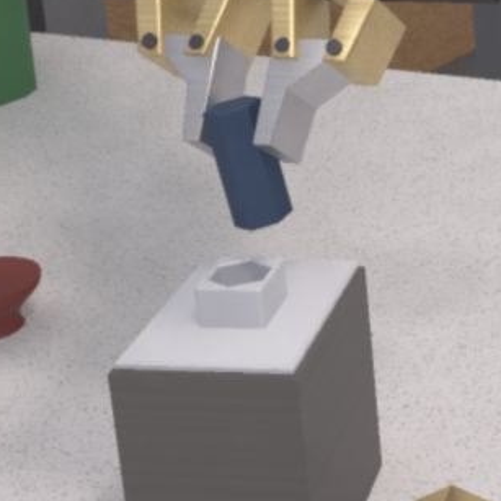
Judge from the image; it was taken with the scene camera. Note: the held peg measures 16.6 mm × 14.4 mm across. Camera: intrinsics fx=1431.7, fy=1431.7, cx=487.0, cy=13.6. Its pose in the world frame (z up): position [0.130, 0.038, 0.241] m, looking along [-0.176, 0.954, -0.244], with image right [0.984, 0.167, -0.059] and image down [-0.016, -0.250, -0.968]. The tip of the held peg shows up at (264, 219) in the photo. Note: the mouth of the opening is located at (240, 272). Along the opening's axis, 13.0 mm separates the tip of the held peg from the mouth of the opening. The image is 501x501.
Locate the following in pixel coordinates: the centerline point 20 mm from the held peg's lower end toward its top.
(245, 152)
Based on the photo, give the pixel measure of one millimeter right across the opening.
3.7
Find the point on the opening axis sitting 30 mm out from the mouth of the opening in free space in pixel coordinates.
(228, 169)
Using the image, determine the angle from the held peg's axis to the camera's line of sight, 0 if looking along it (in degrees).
73
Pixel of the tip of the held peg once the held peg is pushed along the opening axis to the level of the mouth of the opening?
(268, 263)
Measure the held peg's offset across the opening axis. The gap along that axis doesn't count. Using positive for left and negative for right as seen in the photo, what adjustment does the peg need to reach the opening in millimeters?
+8 mm
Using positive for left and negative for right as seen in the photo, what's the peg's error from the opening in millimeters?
-8 mm
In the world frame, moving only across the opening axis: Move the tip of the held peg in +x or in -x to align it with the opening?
-x
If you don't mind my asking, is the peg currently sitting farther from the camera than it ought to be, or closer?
farther
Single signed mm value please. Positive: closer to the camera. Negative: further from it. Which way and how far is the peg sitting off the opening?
-3
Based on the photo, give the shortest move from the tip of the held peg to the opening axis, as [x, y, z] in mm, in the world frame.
[-6.3, -5.9, 0.0]
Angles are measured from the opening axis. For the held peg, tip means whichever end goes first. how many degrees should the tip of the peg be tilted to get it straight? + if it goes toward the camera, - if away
-4°
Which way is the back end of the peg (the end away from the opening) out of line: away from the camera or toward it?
Away from the camera
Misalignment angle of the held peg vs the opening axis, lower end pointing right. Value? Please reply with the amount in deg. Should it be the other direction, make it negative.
9
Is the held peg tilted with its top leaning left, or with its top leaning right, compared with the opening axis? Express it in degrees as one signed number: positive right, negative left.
-9
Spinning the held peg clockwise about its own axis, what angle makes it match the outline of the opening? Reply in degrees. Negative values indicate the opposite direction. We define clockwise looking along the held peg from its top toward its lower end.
-9
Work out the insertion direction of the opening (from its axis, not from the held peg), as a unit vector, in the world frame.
[0.00, 0.00, -1.00]
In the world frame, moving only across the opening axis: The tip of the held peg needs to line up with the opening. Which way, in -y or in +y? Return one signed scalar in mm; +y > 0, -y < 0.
-6
